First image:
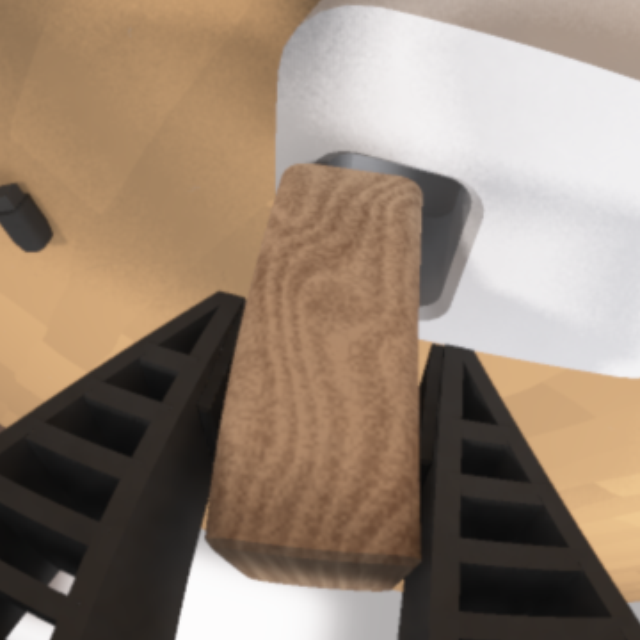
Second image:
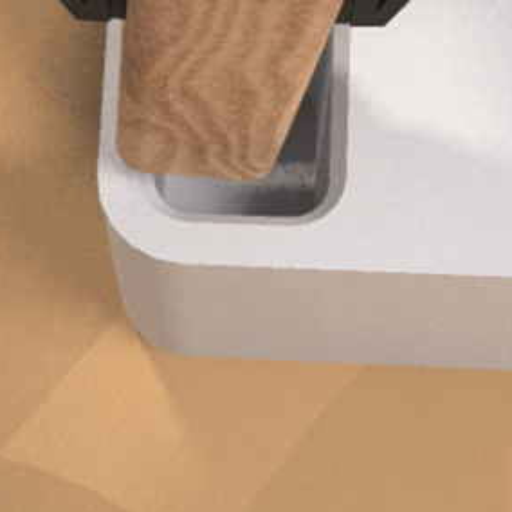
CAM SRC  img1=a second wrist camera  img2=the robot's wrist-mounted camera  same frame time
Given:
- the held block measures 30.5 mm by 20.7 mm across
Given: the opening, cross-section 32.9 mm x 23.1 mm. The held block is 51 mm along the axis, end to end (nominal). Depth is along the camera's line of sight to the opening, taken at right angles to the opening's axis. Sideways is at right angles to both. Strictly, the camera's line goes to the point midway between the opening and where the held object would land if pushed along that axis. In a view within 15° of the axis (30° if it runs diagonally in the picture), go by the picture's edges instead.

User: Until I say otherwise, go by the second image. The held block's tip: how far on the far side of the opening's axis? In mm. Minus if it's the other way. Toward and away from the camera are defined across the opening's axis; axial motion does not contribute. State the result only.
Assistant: 2.1
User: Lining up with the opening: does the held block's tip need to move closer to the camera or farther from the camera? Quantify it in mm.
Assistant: 2.1 mm closer
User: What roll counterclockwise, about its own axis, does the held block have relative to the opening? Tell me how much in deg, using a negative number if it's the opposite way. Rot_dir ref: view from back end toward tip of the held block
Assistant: 1
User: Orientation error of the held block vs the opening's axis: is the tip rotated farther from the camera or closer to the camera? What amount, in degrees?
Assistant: 0°
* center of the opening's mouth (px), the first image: [384, 249]
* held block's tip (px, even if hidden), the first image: [346, 238]
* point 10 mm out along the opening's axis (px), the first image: [372, 297]
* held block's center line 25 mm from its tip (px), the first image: [328, 379]
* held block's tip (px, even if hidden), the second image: [198, 70]
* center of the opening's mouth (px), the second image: [245, 91]
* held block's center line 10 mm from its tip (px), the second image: [208, 27]
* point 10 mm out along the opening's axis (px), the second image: [248, 49]
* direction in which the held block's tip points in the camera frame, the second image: [-0.11, 0.17, 0.98]
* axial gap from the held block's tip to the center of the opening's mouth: 1.4 mm
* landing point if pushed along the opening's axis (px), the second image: [198, 76]
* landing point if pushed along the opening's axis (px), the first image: [348, 231]
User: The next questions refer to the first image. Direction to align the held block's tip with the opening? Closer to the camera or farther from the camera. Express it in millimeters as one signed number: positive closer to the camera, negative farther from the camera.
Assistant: -1.4
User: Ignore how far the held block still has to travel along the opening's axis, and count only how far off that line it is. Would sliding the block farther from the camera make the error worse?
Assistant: No
